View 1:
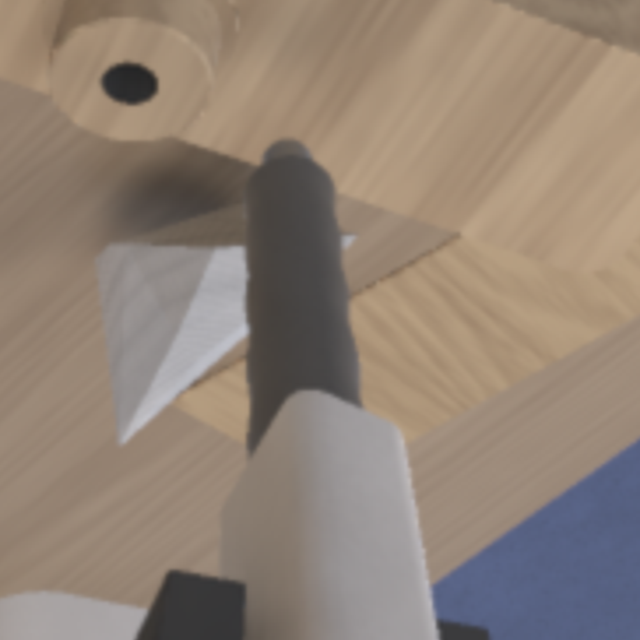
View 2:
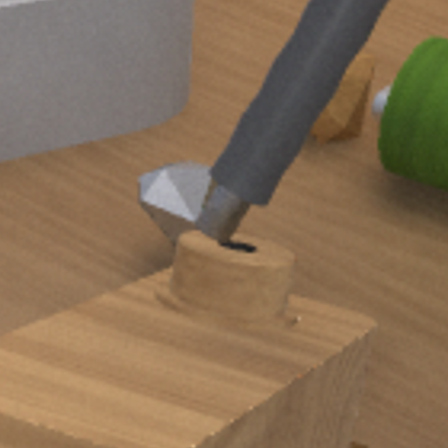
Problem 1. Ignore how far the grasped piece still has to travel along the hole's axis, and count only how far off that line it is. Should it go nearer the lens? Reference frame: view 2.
No
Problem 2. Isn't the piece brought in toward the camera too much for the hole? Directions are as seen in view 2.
Yes
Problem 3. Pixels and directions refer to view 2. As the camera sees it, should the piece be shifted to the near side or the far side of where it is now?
the far side
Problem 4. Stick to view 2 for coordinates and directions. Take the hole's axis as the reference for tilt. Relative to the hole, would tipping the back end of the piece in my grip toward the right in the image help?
No
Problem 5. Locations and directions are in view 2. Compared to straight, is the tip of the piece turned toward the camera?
No
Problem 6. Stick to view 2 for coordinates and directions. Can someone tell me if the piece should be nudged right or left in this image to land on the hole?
It should be nudged right.
